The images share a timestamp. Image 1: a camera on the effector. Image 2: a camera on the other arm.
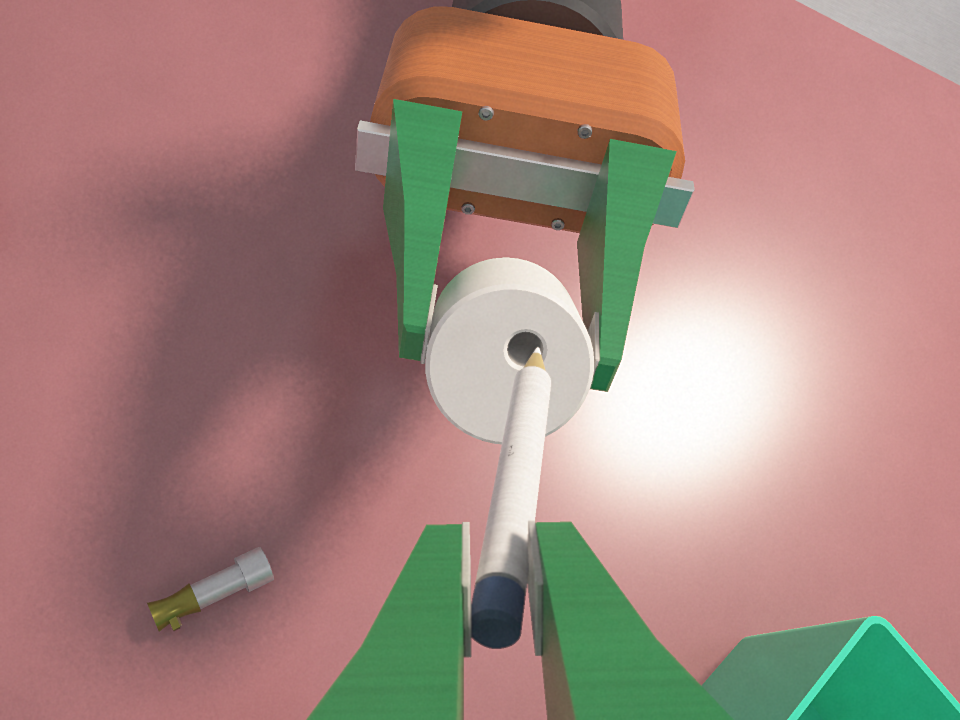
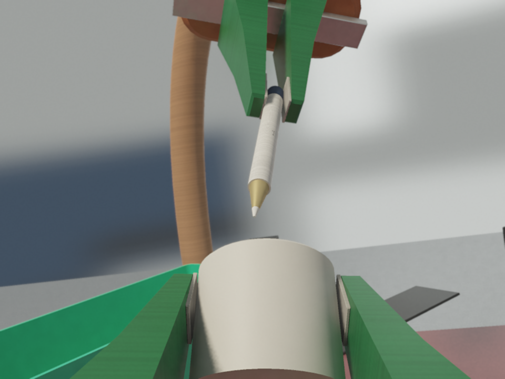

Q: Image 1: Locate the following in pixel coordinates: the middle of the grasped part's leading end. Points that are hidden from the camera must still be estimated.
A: (537, 349)
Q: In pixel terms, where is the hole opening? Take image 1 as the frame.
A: (525, 350)
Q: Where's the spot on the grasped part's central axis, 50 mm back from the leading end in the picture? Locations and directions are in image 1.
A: (519, 464)
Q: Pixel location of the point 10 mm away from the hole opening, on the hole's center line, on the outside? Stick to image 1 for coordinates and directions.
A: (527, 360)
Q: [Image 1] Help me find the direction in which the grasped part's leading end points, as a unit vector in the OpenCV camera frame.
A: [0.13, -0.49, 0.86]
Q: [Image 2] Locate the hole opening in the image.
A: (257, 263)
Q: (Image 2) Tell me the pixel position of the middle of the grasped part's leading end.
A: (254, 216)
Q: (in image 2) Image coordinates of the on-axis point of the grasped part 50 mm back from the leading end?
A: (267, 141)
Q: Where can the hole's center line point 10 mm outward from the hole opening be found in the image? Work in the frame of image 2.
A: (257, 238)
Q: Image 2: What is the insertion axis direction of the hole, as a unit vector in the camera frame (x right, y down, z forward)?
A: [-0.01, 0.79, -0.61]
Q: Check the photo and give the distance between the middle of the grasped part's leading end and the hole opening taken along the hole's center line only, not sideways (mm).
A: 16 mm
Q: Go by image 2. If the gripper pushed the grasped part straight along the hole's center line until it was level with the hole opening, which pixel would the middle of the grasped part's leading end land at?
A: (253, 256)
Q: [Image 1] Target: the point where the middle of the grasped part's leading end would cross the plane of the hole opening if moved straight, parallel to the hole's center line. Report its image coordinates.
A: (533, 332)
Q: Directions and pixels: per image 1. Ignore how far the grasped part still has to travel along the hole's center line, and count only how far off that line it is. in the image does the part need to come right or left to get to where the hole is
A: left
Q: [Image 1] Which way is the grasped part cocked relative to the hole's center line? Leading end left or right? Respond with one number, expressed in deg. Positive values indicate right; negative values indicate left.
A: 11
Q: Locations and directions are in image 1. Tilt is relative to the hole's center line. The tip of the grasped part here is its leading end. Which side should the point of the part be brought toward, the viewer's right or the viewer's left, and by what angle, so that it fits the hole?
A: The viewer's left, 11°
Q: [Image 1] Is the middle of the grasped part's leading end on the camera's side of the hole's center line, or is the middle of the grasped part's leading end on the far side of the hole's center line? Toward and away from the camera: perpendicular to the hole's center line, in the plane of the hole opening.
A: Camera's side
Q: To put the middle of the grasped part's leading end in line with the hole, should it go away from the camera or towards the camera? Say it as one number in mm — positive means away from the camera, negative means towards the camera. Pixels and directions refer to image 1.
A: 4
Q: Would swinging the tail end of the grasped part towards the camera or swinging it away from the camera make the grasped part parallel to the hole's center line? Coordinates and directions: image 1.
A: Towards
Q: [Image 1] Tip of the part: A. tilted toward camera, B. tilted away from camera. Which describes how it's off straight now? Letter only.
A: A
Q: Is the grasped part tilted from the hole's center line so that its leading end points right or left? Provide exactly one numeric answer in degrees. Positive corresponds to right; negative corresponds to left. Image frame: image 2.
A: -6
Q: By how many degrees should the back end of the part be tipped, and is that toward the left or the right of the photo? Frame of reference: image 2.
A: 6°, toward the left.
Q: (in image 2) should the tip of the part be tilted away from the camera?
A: yes
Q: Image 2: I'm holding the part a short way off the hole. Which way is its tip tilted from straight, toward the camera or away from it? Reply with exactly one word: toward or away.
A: toward
